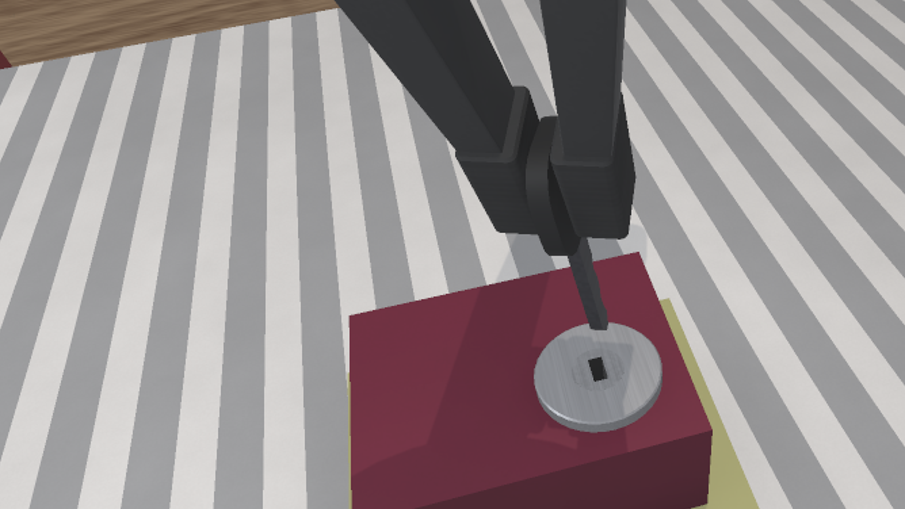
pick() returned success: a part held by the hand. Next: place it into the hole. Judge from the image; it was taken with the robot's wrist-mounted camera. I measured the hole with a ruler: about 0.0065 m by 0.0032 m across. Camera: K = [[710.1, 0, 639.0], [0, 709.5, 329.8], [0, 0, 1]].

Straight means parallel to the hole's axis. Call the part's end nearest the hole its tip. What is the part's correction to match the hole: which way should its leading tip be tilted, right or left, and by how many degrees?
Left, 6 degrees

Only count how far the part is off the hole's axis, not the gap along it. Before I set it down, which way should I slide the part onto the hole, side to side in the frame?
Left

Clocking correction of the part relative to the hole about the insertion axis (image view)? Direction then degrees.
CCW 23 deg

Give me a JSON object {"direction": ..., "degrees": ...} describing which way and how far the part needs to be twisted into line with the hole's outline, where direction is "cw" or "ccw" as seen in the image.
{"direction": "ccw", "degrees": 23}

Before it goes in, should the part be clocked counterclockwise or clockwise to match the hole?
counterclockwise

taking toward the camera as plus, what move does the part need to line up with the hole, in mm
+3.6 mm
